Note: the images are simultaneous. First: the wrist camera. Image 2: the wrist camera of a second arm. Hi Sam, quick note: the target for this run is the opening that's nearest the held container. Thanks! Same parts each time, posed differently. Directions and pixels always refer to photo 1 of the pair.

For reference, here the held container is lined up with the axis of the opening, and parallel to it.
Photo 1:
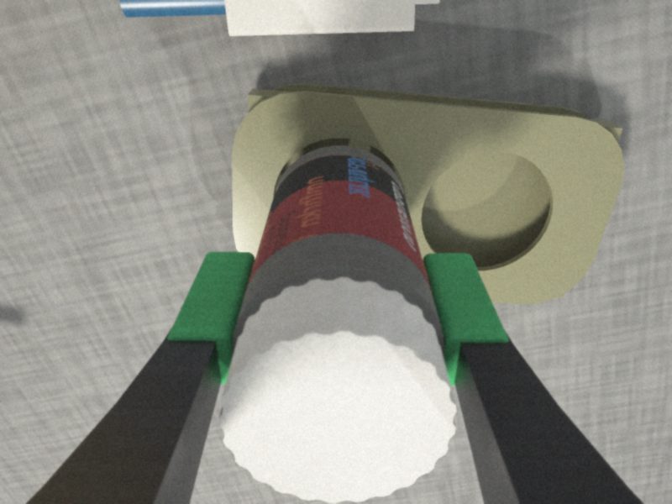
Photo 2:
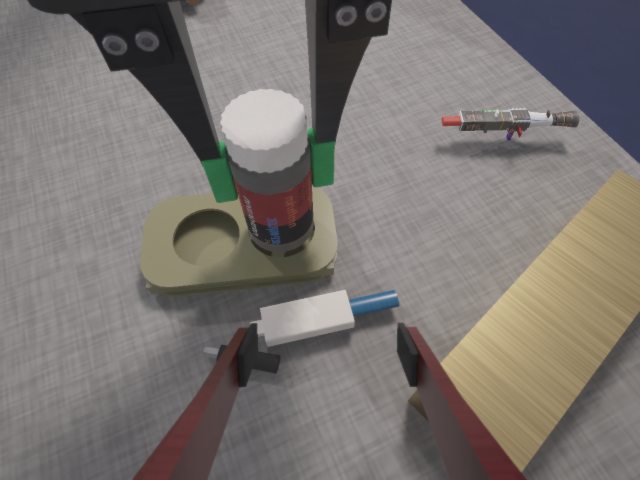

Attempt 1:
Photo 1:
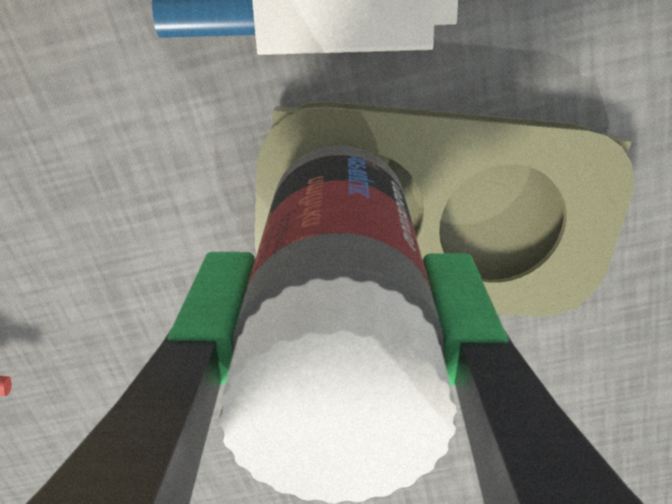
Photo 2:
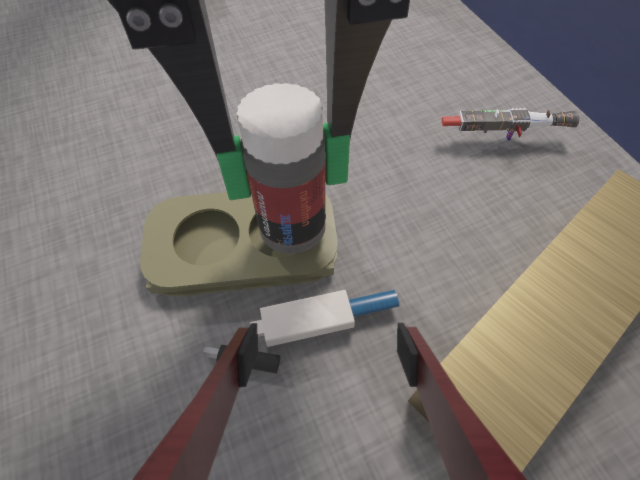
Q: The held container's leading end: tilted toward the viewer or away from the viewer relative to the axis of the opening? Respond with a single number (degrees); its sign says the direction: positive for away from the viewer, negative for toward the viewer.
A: -4

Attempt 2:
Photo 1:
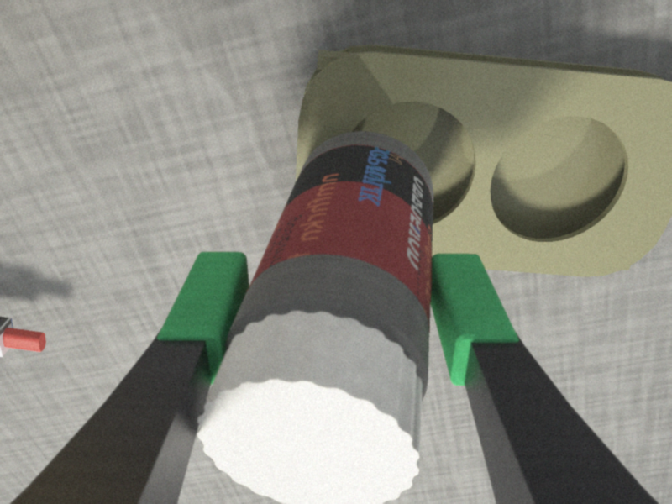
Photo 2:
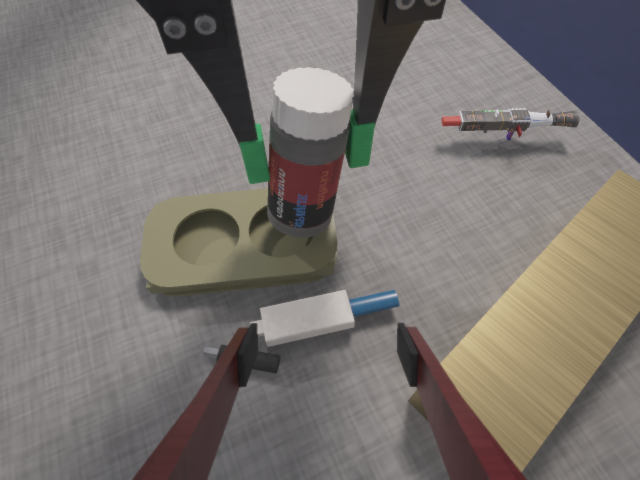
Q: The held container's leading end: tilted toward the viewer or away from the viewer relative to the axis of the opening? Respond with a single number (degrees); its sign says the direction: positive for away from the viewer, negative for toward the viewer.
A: -5

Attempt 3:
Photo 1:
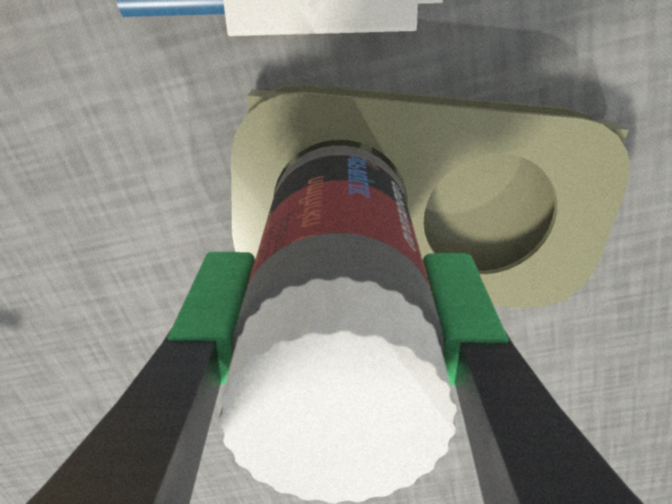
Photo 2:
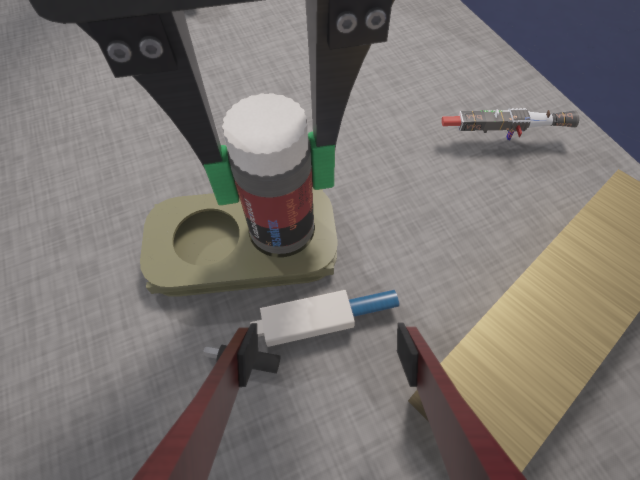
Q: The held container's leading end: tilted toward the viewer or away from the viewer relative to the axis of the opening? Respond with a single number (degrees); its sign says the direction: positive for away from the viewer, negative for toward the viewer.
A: 0
